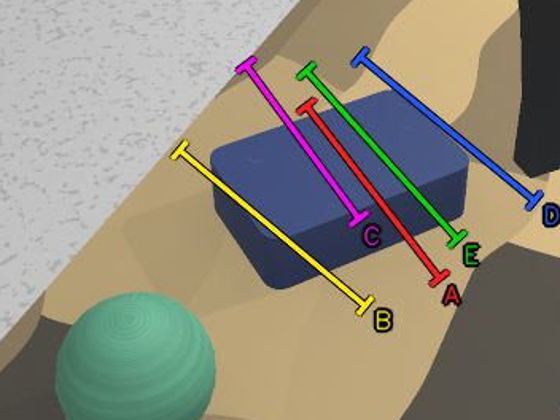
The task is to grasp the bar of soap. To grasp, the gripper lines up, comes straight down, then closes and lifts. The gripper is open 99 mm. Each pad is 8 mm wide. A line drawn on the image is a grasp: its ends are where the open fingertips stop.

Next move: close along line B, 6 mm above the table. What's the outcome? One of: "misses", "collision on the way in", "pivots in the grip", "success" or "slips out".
success
